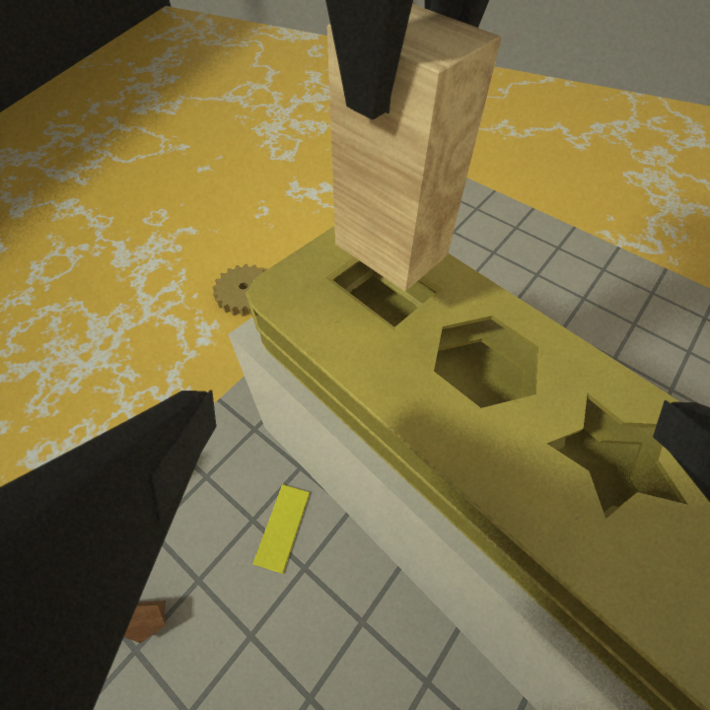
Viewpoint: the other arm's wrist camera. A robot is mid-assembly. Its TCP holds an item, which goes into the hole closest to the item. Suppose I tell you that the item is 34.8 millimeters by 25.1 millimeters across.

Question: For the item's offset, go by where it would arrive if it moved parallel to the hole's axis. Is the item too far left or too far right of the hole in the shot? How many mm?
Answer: Right, 1.5 mm

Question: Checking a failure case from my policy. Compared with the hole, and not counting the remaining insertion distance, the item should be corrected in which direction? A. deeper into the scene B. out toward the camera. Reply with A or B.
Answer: A

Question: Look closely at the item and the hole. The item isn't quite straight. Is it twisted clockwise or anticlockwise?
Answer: anticlockwise

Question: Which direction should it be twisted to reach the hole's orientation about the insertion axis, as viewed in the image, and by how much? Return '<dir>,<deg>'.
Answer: clockwise,2
